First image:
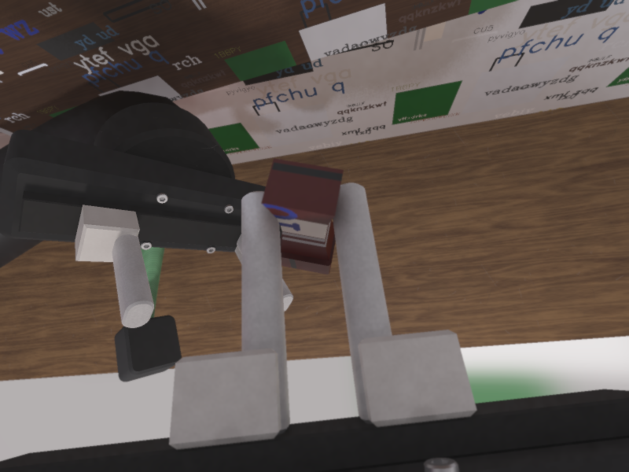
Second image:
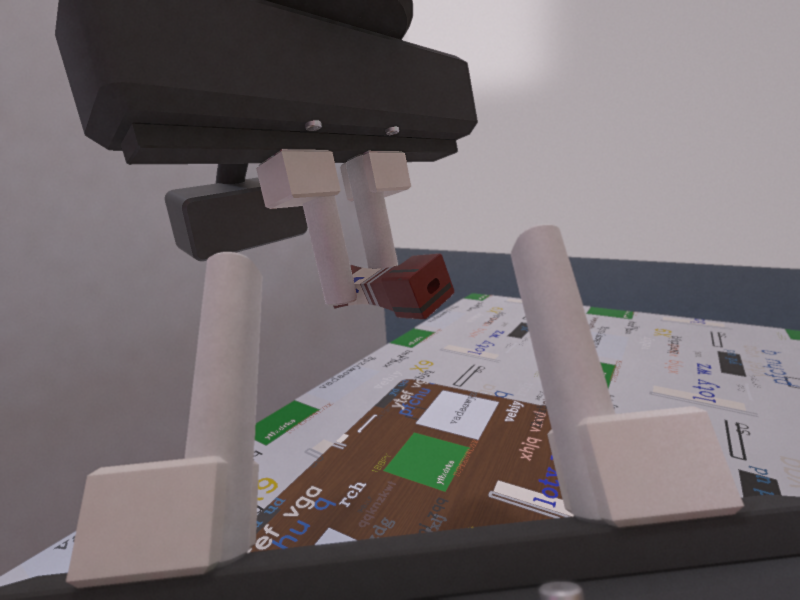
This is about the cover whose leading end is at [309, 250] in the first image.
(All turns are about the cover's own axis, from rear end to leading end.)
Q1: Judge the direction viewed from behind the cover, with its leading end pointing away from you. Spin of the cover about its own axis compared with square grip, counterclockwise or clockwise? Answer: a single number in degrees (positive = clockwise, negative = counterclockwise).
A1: 17

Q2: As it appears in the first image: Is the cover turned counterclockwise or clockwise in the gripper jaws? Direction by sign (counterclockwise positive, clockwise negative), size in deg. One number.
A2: -17

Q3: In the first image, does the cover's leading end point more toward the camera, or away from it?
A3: away

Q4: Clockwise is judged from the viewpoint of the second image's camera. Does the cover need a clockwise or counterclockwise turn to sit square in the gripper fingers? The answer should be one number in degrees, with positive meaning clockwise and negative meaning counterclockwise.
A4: 17
